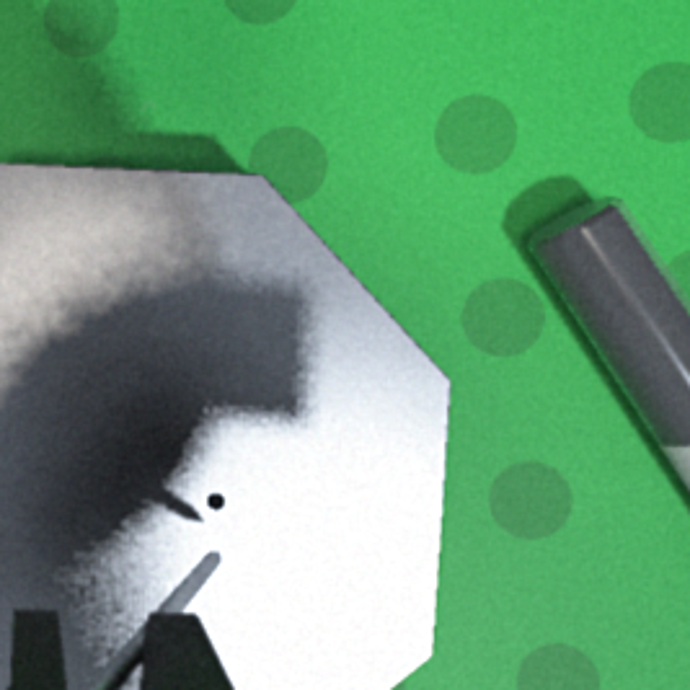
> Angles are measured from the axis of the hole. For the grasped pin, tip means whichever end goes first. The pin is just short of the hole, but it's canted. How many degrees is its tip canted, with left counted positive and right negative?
-19.8°
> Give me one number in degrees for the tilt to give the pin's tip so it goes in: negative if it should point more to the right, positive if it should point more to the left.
+19.8°
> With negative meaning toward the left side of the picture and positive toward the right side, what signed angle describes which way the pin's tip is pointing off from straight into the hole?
+19.8°
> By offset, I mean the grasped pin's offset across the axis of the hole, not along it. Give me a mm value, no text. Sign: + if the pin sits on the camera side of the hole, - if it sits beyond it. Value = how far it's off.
-5.9
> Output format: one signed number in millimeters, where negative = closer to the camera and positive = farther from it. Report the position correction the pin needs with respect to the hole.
-5.9
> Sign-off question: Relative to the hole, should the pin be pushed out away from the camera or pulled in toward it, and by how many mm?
In toward the camera, 5.9 mm
